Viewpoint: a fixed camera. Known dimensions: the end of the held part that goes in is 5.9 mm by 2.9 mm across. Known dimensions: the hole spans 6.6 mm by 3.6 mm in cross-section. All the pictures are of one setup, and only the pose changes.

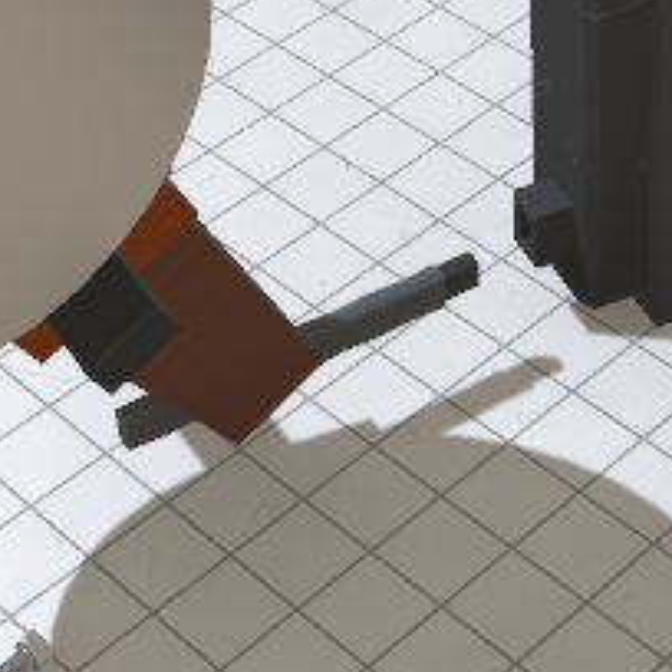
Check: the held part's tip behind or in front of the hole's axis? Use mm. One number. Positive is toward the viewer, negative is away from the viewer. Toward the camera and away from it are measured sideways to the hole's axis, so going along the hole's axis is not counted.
+3.2

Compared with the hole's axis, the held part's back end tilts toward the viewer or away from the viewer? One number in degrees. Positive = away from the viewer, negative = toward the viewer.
-6
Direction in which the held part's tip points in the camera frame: [0.85, -0.33, 0.41]
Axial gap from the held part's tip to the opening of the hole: 10.7 mm

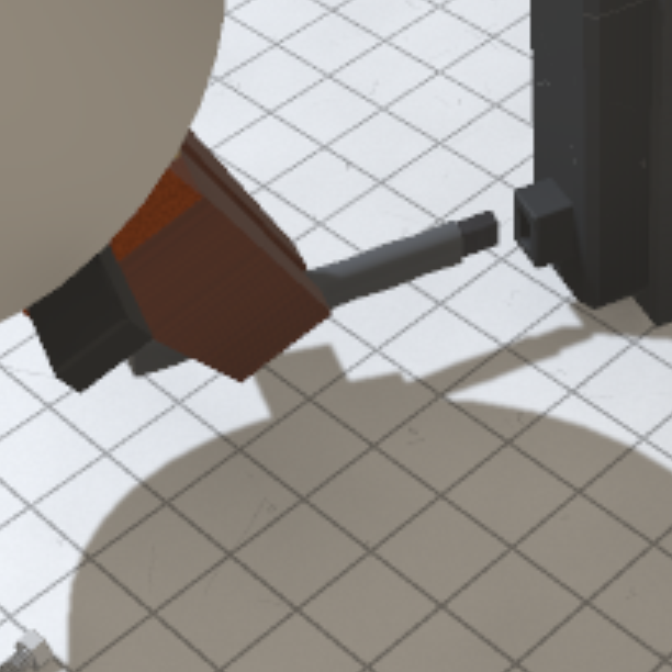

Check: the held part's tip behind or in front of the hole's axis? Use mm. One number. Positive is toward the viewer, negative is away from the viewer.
+1.7

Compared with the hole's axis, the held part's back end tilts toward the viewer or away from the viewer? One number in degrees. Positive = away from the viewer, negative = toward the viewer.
0
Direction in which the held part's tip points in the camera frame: [0.91, -0.28, 0.32]
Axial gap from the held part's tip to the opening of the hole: 4.9 mm

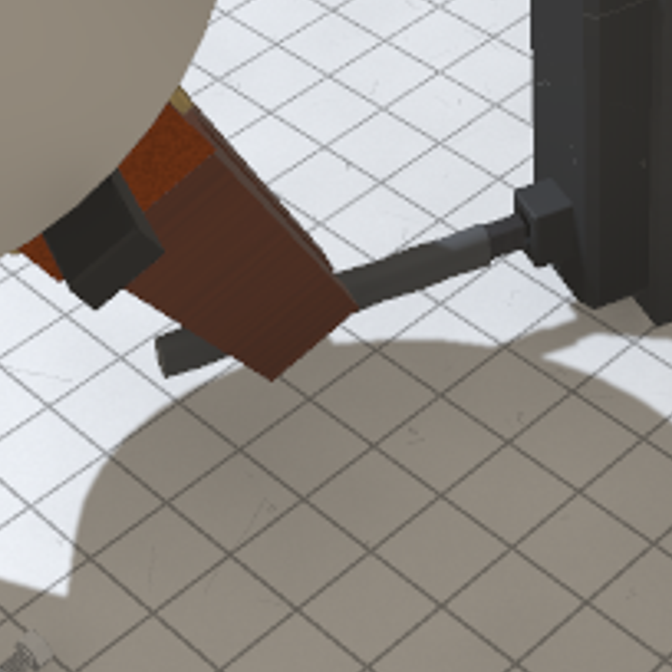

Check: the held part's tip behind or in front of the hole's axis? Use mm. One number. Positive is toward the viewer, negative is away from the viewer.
+0.2

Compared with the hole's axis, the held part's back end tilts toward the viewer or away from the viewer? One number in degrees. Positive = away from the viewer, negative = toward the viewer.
0
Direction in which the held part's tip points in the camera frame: [0.91, -0.28, 0.31]
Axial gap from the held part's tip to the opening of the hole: 0.5 mm

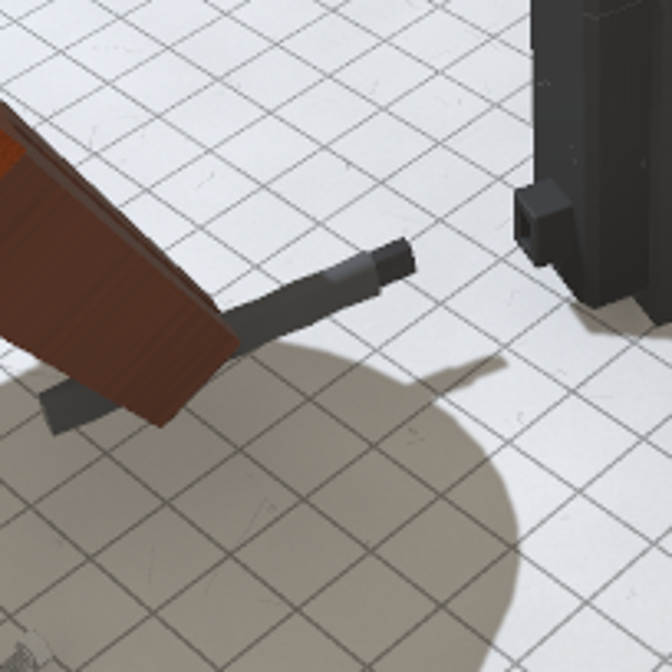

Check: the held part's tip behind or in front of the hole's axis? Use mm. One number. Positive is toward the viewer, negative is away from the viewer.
+1.7
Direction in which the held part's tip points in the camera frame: [0.88, -0.35, 0.31]
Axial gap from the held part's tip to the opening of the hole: 19.1 mm

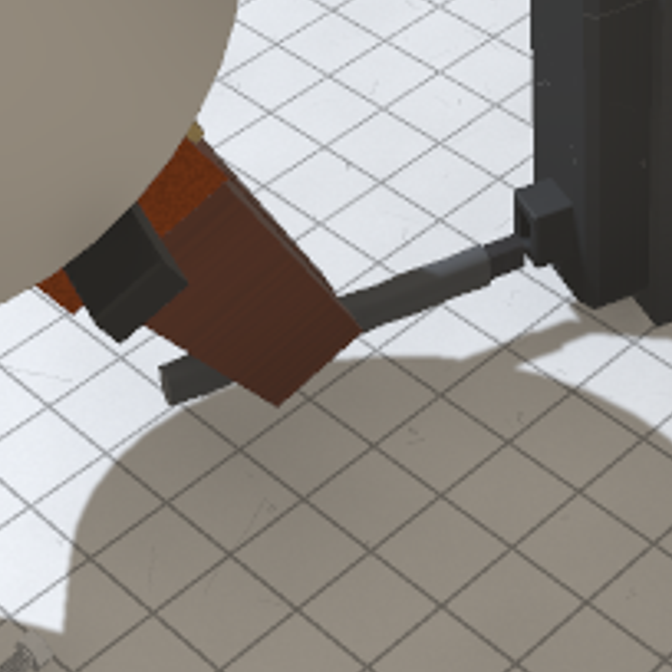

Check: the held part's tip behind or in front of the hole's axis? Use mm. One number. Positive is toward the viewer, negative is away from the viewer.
-1.5

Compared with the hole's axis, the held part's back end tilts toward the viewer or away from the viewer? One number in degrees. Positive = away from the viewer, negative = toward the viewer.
-2
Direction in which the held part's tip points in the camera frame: [0.89, -0.30, 0.34]
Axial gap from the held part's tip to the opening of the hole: 1.2 mm

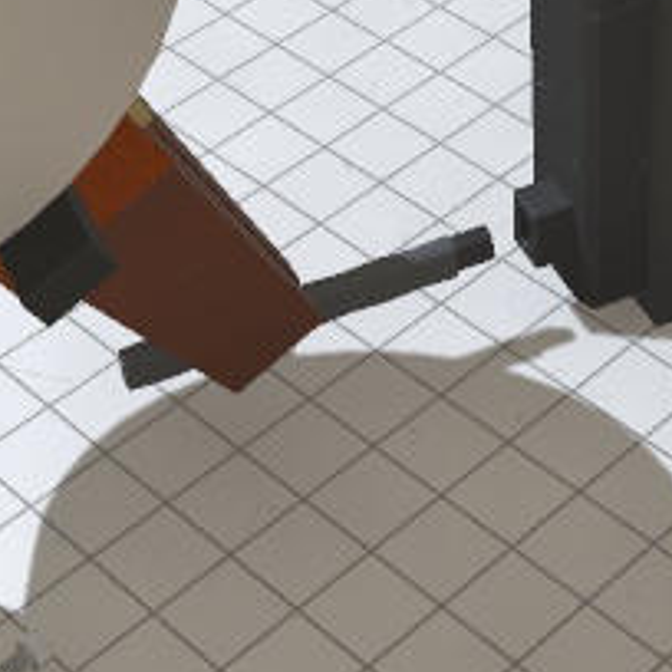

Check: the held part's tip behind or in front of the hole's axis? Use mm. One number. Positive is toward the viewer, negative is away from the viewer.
-0.1

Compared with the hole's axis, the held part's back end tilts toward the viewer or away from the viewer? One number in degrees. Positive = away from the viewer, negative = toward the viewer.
0
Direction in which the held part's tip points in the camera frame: [0.91, -0.28, 0.31]
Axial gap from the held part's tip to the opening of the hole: 6.0 mm

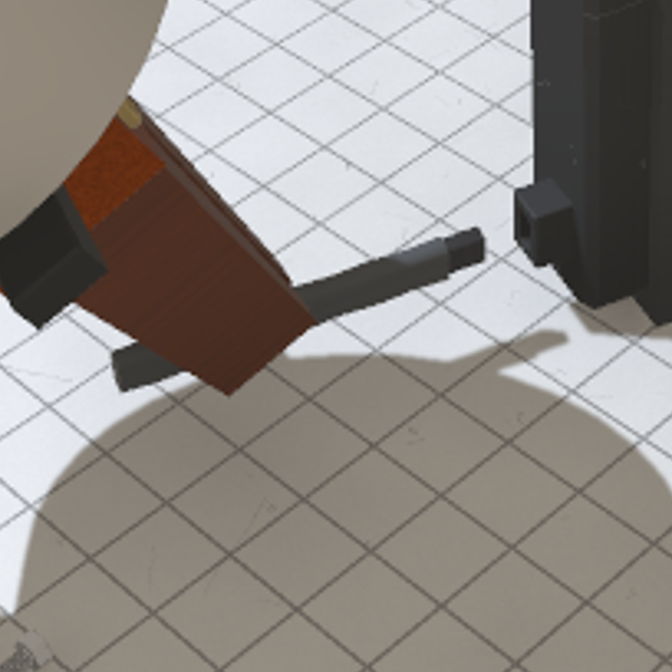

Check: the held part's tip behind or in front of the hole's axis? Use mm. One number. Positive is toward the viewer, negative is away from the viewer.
0.0

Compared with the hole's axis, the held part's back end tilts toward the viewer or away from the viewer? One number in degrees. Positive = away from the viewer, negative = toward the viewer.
0
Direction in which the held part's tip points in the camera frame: [0.91, -0.28, 0.31]
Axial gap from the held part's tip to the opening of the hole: 7.2 mm

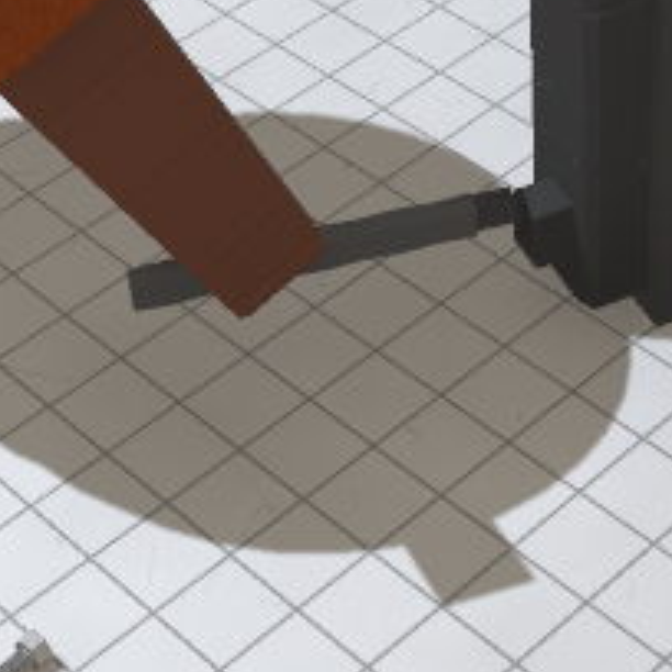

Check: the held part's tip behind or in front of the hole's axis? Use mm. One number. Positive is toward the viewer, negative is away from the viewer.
+4.4

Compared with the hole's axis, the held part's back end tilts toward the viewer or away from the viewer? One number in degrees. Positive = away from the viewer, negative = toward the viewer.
+6
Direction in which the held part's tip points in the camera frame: [0.96, -0.20, 0.19]
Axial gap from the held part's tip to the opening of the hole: 1.9 mm
